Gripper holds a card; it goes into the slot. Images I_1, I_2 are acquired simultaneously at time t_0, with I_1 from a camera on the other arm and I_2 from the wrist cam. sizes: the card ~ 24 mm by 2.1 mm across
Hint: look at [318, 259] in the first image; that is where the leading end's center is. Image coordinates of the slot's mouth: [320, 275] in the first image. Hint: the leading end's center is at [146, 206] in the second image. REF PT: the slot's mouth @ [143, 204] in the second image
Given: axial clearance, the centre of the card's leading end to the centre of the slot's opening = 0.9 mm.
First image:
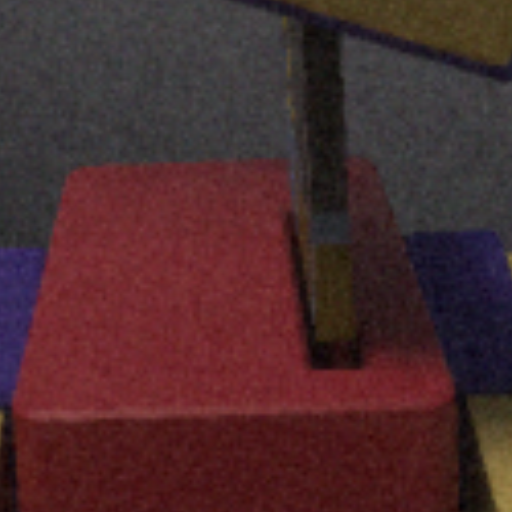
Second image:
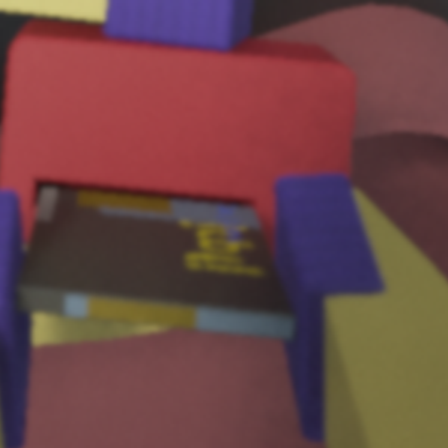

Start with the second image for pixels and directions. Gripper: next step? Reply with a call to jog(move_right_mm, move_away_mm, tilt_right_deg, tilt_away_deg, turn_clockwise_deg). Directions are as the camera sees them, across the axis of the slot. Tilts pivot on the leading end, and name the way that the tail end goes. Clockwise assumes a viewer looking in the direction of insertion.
jog(-0.4, 0.0, 0, 0, 0)

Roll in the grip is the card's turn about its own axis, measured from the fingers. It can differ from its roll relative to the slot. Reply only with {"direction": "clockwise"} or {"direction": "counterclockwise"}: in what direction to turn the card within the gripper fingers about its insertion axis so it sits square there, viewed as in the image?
{"direction": "counterclockwise"}

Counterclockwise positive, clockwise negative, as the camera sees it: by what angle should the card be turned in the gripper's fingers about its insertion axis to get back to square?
8°
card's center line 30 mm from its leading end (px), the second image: [153, 305]
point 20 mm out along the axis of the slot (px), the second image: [146, 263]
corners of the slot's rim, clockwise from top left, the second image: [36, 180], [253, 201], [251, 228], [34, 206]
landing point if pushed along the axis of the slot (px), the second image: [146, 204]
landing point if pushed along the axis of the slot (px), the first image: [319, 272]

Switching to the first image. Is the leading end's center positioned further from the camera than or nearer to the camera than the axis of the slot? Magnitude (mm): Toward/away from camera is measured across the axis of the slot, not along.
further, 0.4 mm
